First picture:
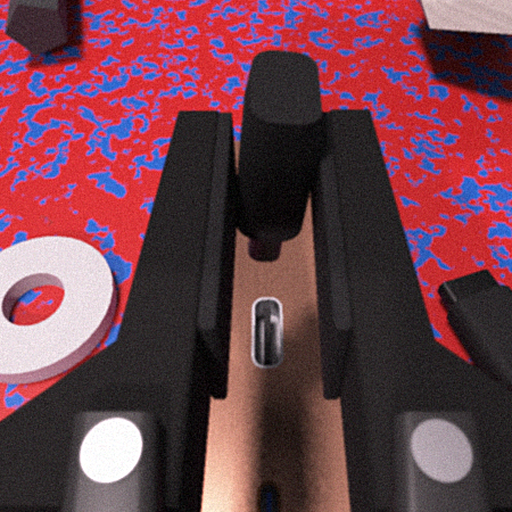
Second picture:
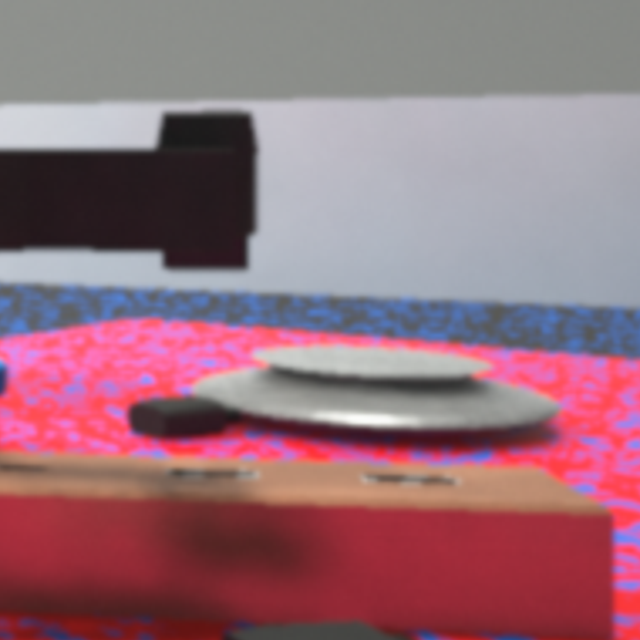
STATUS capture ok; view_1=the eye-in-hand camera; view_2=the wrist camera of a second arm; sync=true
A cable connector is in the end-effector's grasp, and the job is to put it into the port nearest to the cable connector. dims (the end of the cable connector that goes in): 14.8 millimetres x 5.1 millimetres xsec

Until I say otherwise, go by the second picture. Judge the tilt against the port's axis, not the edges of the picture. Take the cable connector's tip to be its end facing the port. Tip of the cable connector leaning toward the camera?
No

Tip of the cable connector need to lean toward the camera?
Yes
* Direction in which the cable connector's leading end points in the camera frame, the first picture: [-0.10, 0.69, 0.71]
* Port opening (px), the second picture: [212, 473]
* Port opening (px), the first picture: [267, 331]
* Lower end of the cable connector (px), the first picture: [264, 224]
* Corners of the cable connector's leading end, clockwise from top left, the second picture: [160, 265], [246, 266], [250, 271], [163, 271]
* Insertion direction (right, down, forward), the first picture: [0.01, 0.70, 0.71]
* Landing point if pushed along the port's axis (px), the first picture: [267, 336]
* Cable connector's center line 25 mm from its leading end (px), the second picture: [206, 128]
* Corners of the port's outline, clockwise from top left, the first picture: [254, 299], [279, 299], [281, 365], [254, 365]
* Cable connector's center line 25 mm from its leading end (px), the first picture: [282, 103]
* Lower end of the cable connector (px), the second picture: [205, 268]

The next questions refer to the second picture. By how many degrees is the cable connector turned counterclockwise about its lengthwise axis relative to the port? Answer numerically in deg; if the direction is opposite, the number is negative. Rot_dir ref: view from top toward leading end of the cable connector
-1
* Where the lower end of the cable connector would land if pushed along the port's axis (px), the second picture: [204, 472]

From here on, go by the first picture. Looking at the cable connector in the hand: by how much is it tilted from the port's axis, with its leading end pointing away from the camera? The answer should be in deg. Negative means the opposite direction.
0
